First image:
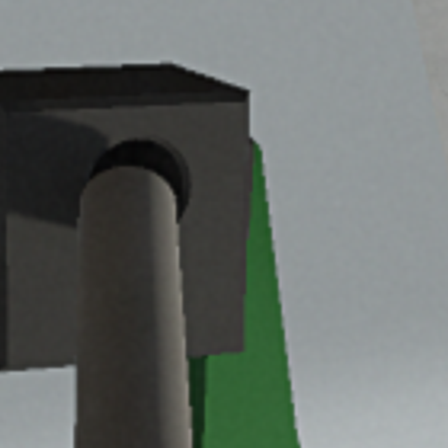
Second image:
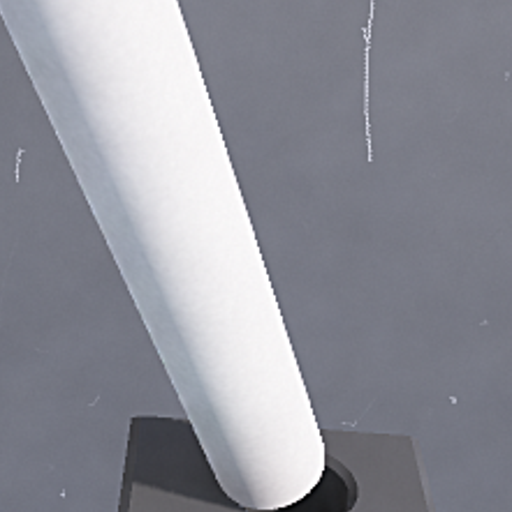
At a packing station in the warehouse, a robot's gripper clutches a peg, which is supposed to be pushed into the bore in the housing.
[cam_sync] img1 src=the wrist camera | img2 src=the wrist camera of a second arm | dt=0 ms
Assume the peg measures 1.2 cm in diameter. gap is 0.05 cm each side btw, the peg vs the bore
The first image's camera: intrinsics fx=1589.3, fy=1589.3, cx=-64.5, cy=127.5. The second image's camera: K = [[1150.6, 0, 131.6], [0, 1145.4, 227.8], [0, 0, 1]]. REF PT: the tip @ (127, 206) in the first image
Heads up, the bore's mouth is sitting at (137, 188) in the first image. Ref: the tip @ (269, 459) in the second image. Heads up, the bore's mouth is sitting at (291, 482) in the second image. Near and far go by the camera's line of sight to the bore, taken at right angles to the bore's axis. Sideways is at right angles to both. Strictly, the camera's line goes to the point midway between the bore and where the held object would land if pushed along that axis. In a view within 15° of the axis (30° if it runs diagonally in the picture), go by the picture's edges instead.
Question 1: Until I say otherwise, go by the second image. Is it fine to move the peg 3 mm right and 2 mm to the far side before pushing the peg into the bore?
Not yet. Tilt the peg's back end 15° right and 23° to the far side, pivoting on its tip. Then make that move, and push it straight in.
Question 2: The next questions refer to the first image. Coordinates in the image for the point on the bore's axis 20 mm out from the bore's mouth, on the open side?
(196, 223)
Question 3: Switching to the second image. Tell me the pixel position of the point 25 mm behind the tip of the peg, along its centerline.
(213, 317)
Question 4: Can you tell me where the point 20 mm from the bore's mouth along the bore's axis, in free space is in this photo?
(309, 326)
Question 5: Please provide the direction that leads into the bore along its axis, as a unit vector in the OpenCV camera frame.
[-0.03, 0.90, 0.43]
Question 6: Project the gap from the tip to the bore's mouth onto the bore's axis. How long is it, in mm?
4 mm
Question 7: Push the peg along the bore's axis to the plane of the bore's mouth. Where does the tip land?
(266, 488)
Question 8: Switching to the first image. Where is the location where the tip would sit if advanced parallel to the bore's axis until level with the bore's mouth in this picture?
(117, 200)
